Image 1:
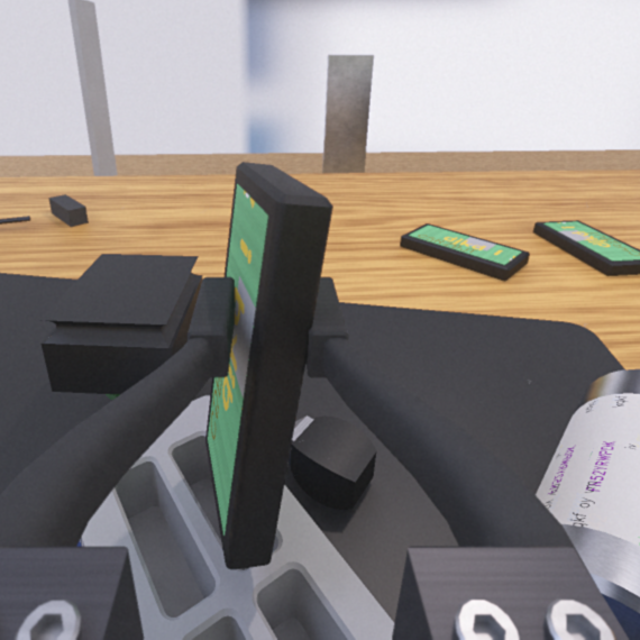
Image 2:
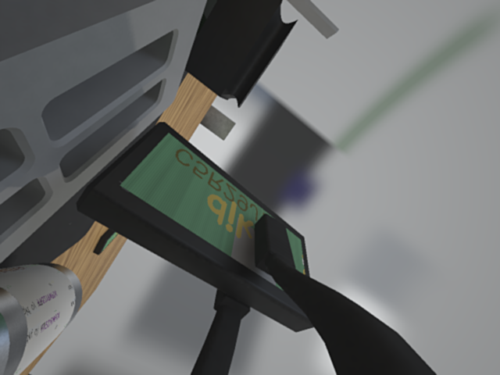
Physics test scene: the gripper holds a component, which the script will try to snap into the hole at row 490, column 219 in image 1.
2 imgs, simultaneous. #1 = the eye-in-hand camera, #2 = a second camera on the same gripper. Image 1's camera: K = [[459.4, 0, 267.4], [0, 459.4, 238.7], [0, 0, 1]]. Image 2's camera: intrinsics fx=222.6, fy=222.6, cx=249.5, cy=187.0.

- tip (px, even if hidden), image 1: [233, 495]
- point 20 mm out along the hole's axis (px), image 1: [216, 438]
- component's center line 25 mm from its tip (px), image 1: [244, 415]
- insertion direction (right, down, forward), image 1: [0.00, 0.92, 0.39]
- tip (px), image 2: [126, 154]
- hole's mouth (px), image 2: [122, 124]
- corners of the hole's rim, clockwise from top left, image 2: [60, 160], [165, 78], [159, 102], [68, 182]
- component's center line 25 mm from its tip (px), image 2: [192, 200]
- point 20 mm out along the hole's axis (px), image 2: [177, 160]
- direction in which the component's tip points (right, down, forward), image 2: [-0.71, -0.60, -0.37]
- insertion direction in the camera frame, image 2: [-0.80, -0.55, -0.22]
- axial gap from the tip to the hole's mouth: 7.2 mm
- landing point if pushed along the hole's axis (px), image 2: [103, 140]
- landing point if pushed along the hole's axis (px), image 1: [233, 513]

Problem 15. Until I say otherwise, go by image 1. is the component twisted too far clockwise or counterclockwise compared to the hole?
clockwise

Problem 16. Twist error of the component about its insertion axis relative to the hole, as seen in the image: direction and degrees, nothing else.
clockwise 20°

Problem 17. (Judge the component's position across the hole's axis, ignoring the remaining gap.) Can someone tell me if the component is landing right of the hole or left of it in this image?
It's landing right of it.

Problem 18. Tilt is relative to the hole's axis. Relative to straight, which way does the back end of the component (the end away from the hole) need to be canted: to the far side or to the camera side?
Camera side

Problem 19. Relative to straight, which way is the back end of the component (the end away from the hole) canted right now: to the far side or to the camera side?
Far side

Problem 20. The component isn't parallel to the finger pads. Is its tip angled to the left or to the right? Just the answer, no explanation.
left

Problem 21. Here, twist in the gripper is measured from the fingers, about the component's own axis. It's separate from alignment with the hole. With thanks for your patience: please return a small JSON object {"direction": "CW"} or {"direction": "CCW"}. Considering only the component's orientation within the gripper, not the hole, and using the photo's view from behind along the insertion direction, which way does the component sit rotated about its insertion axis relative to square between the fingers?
{"direction": "CCW"}

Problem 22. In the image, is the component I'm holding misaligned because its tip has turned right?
No

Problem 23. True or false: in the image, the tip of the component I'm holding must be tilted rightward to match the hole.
True

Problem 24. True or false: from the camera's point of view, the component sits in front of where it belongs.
True

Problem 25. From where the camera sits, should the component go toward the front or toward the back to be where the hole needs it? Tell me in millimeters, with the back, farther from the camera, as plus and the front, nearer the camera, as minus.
+7.6 mm
